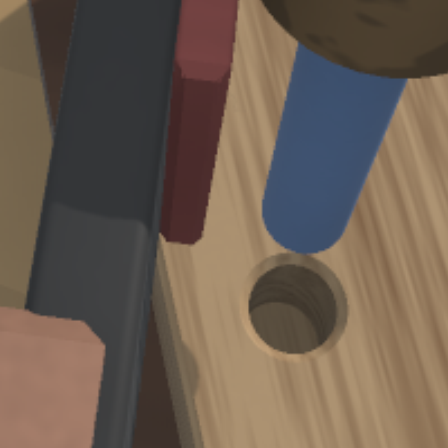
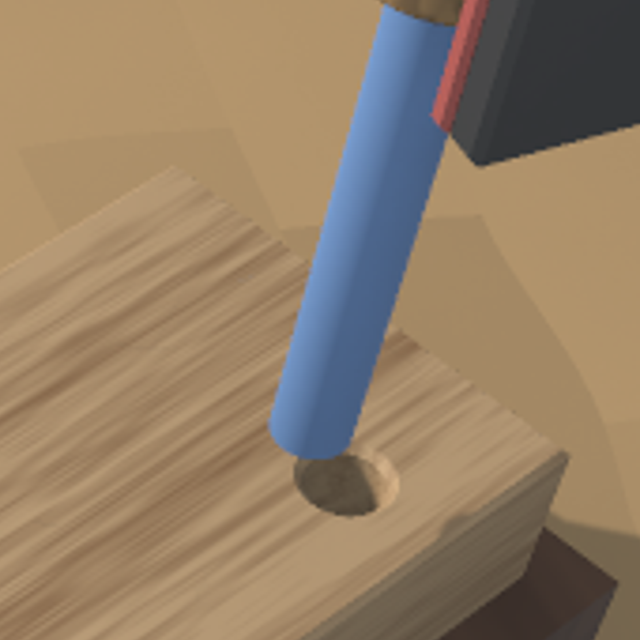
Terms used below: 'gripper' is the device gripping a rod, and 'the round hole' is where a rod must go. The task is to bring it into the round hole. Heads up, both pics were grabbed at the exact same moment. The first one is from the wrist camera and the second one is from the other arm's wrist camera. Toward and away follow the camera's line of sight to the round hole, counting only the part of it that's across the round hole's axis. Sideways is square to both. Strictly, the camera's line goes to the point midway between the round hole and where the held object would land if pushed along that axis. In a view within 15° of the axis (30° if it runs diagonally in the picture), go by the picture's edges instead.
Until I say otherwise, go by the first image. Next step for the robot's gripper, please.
Move the rod 2 mm right and 5 mm to the near side. Then guide it straight in.
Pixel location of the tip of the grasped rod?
(304, 210)
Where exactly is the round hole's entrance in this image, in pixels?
(293, 306)
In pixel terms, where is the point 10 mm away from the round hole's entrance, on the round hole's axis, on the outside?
(307, 274)
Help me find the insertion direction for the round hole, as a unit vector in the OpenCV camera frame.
[-0.01, 0.50, 0.86]
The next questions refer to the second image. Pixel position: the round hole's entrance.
(346, 478)
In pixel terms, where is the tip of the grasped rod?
(311, 428)
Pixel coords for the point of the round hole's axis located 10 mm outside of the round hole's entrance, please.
(371, 393)
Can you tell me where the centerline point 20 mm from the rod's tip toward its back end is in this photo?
(366, 242)
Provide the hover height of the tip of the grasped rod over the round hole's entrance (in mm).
8
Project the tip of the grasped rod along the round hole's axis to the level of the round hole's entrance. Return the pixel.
(291, 498)
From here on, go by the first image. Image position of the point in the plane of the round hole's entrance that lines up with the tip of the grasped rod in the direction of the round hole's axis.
(293, 240)
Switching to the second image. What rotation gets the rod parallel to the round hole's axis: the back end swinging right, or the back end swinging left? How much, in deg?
1° left
